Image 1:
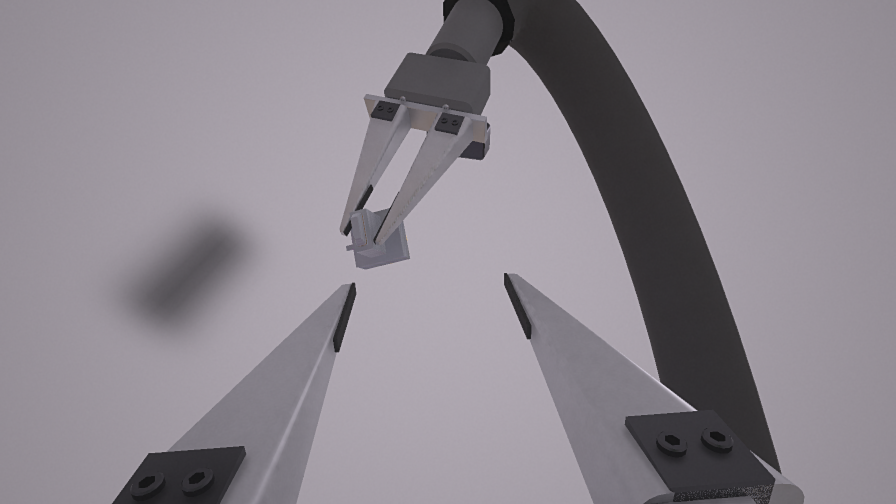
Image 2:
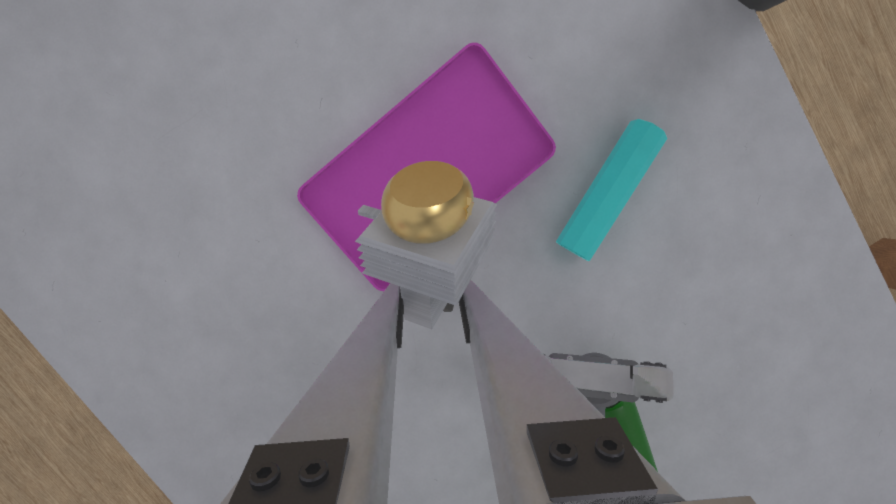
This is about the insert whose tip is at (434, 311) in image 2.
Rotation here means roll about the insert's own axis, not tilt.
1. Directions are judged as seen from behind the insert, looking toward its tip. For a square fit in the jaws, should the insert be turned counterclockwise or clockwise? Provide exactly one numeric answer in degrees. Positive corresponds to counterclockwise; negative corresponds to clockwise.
28
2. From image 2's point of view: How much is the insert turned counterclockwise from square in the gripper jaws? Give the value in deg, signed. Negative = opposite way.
-28
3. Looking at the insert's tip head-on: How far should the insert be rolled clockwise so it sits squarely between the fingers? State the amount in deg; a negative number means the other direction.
28
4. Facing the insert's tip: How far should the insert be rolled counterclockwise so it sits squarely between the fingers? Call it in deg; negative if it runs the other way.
-28
